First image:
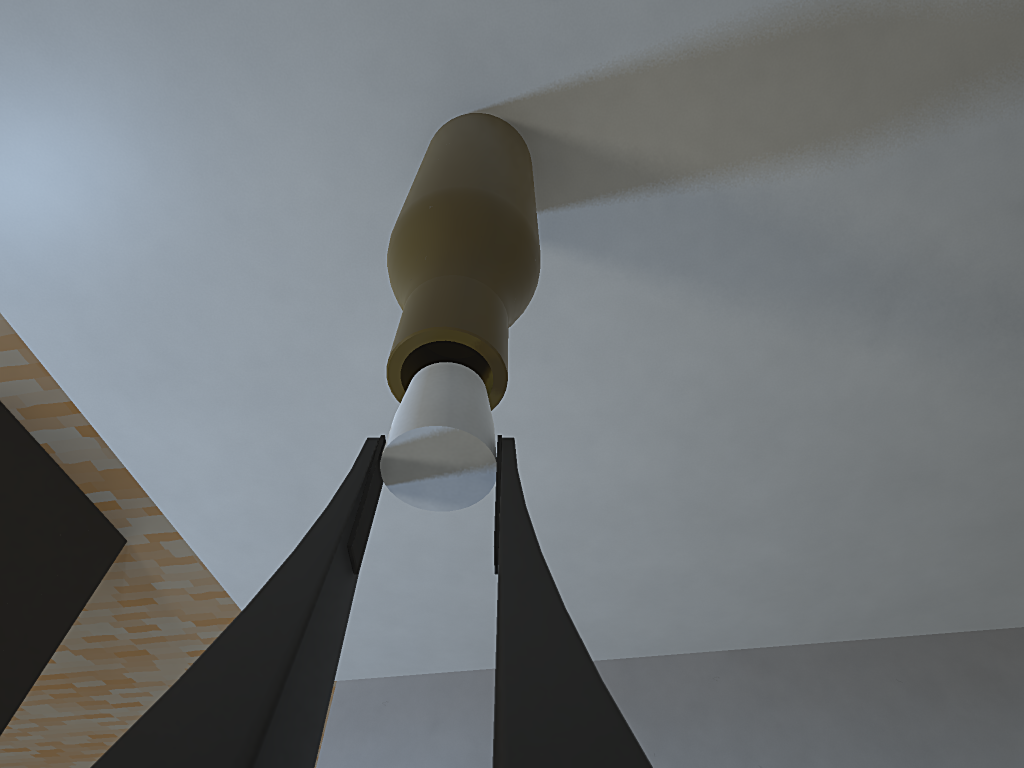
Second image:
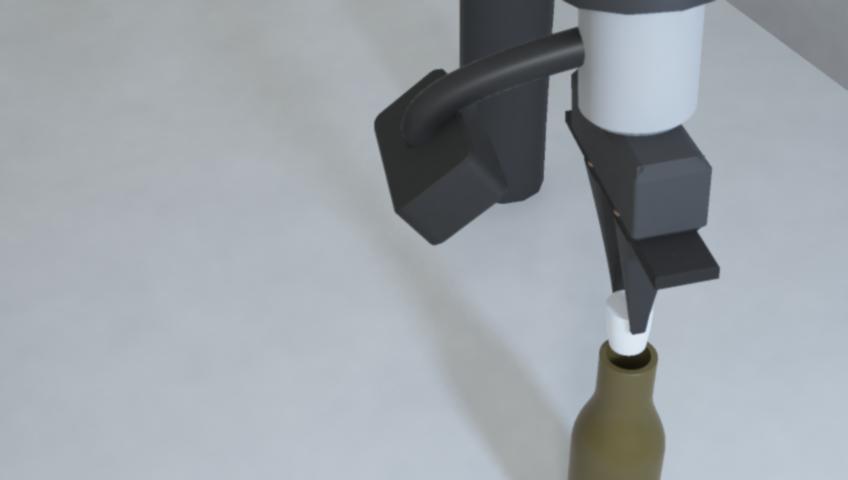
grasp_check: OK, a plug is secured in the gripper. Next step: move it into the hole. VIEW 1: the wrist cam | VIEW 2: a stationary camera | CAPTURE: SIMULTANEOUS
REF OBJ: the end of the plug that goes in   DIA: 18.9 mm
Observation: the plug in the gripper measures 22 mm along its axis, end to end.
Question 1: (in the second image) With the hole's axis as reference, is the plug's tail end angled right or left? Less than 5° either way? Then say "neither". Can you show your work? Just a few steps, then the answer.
Leading end at [627, 342]
10 mm back along its center line: [628, 325]
If it were straight, that would be at [629, 326]
The difference has a component of 1.1 px left
At about 2.35 px/mm, that's 1.1 / 2.35 = 0.5 mm
Its tail end leans asin(0.5 / 10) = 3° that way, so its leading end points right
So: neither

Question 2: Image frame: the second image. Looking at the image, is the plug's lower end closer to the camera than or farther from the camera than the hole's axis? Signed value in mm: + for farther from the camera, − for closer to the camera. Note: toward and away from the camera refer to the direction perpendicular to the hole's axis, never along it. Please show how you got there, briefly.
The second image: leading end at [627, 342], hole at [628, 354]
The first image: leading end at [447, 395], hole at [447, 379]
Let g be the gap along the axis, d the offset away from the second image's camera, and s the offset to the right in the second image
s ≈ -1.1 mm
In the second image it looks 4.9 mm out along the axis: 0.73 g + 0.69 d = 4.9
In the first image it looks 0.6 mm across the axis (right is positive): 0.98 d - 0.21 s = 0.6
Solving: g = 6.4 mm, d = 0.4 mm
So: 0.4
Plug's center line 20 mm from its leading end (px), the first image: [440, 462]
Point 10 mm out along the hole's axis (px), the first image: [442, 409]
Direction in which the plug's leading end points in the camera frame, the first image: [-0.02, -0.57, 0.82]
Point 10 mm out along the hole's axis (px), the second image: [630, 337]
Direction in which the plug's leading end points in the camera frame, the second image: [0.07, 0.80, 0.60]
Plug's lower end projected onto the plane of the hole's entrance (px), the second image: [626, 353]
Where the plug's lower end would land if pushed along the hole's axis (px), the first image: [450, 376]
